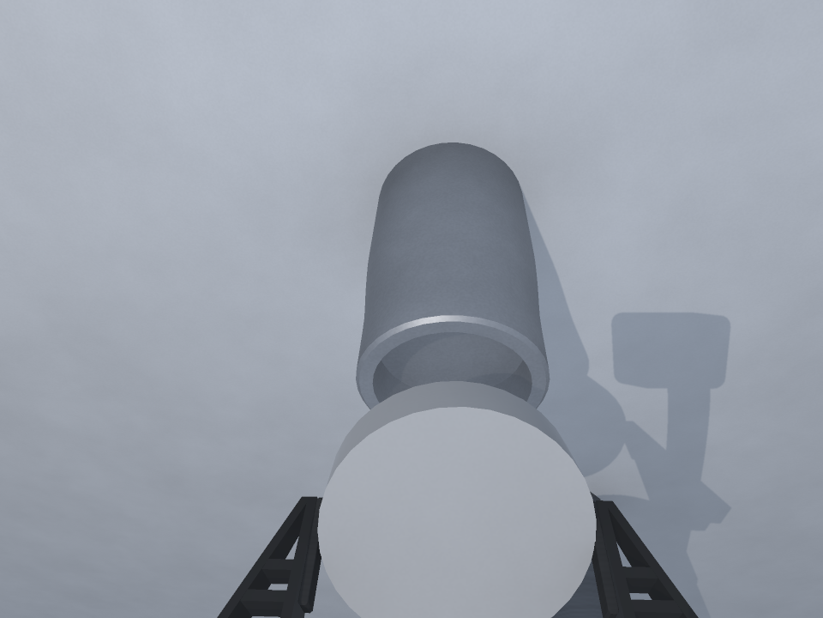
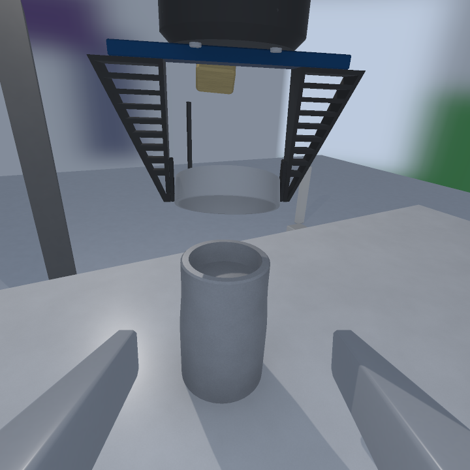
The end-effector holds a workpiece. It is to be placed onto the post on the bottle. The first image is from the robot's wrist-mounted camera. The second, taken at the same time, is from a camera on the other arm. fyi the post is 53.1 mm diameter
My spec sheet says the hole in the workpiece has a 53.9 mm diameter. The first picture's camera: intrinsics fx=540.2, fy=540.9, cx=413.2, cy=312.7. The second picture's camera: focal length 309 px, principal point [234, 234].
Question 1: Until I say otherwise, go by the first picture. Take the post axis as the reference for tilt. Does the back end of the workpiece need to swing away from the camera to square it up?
Yes

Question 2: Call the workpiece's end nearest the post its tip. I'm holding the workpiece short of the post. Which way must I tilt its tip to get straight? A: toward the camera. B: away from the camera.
A

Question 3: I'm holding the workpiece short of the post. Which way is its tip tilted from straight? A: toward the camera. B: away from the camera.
B

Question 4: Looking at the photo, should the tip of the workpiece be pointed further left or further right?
It should be pointed further right.

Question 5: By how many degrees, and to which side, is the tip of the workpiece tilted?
3° to the left
